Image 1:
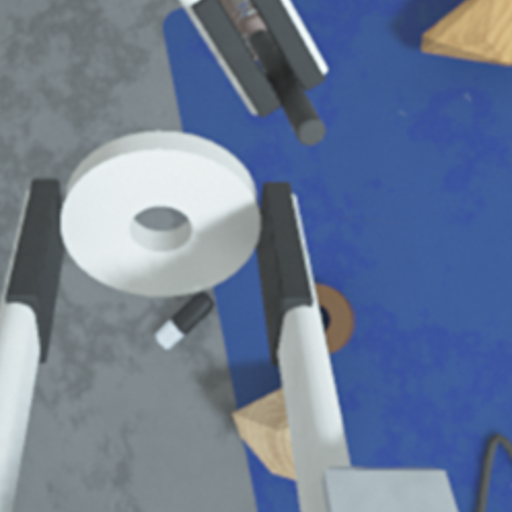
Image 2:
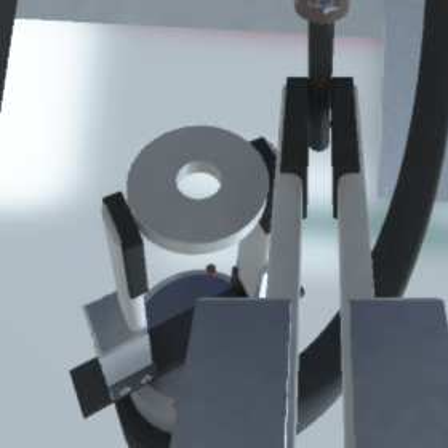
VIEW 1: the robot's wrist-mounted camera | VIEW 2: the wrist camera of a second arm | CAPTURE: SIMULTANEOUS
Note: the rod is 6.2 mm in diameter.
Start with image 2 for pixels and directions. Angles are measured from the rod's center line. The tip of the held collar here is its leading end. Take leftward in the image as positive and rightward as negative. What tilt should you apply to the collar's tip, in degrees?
8°
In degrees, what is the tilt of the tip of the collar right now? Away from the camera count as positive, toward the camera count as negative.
-2°
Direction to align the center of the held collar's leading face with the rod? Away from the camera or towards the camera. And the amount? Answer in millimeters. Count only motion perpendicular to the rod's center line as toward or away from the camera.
away, 2.3 mm
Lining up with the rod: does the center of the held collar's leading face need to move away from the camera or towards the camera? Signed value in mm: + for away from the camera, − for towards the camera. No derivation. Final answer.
2.3
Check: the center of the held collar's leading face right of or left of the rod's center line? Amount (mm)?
left, 34.8 mm
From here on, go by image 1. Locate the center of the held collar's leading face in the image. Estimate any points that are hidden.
(161, 209)
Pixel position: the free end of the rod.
(311, 134)
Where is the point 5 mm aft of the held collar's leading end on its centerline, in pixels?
(160, 225)
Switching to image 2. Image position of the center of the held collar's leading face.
(199, 179)
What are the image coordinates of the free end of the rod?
(318, 144)
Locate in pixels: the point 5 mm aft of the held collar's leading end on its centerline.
(199, 189)
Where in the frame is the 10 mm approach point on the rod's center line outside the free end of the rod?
(317, 165)
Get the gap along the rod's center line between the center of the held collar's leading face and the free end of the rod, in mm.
7.1 mm
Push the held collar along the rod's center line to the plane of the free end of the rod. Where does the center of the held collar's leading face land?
(195, 164)
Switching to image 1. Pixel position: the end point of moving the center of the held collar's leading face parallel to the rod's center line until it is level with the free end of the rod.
(157, 189)
